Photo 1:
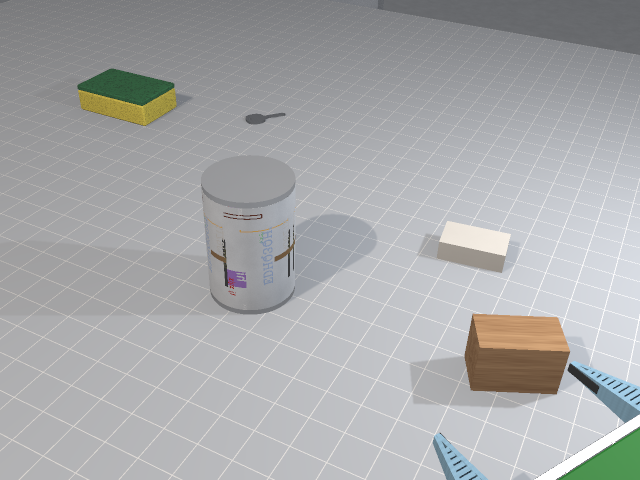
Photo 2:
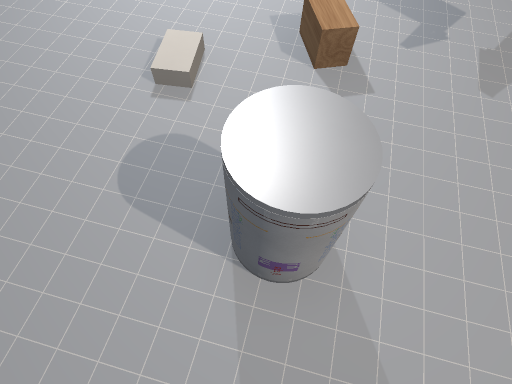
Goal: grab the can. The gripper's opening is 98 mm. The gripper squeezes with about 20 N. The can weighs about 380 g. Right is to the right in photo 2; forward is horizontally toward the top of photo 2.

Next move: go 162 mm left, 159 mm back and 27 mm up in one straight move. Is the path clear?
Yes
